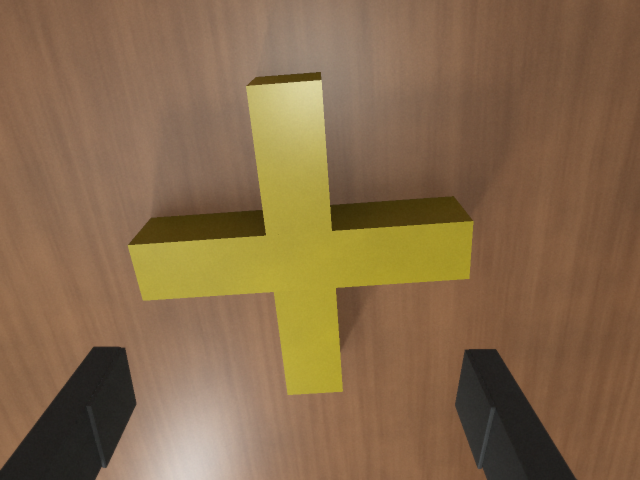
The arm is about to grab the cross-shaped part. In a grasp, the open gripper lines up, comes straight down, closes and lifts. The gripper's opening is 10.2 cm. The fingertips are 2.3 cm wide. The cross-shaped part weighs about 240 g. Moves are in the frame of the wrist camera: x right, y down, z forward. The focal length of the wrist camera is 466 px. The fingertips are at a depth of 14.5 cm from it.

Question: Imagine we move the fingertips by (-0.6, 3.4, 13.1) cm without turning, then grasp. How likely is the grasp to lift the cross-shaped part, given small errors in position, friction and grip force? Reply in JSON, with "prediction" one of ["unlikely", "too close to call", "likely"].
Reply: {"prediction": "too close to call"}

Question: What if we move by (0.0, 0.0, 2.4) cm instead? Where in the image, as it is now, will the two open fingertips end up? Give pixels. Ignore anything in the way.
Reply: (158, 356) and (439, 358)

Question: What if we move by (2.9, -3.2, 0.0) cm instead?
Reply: (224, 274) and (551, 276)
